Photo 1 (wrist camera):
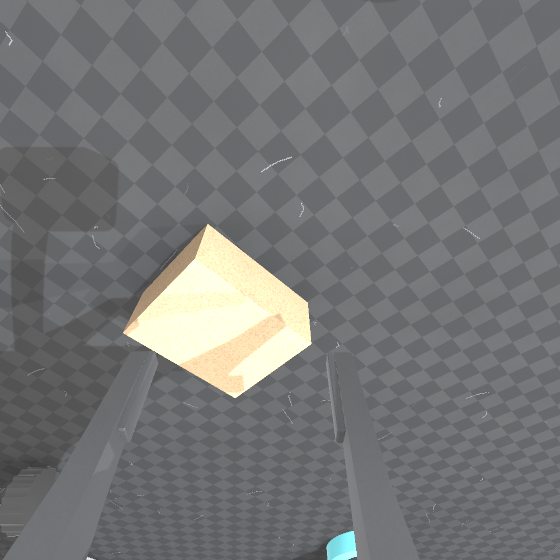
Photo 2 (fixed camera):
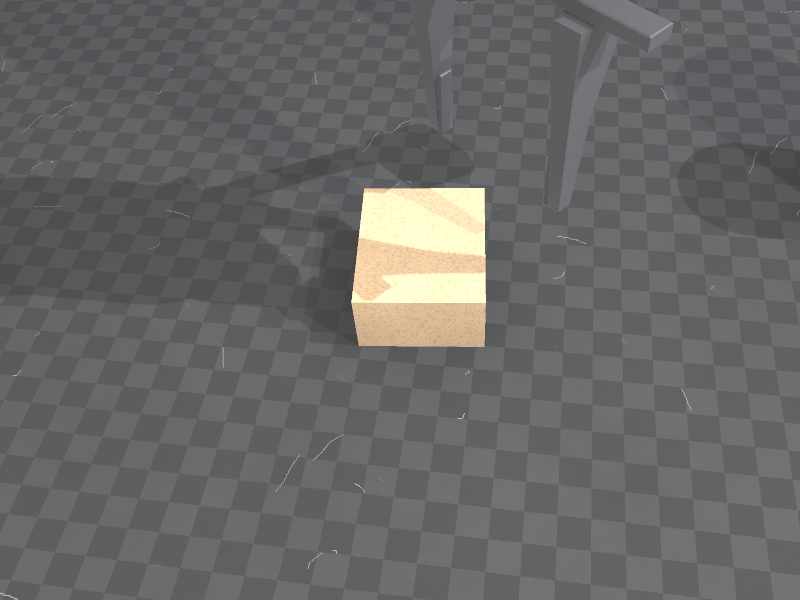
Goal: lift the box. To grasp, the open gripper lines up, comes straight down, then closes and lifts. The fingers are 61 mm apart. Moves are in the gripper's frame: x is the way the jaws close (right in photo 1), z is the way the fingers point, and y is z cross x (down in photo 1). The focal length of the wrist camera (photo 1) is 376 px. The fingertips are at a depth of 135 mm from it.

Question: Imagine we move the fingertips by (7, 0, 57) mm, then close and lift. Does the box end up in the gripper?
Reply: No.
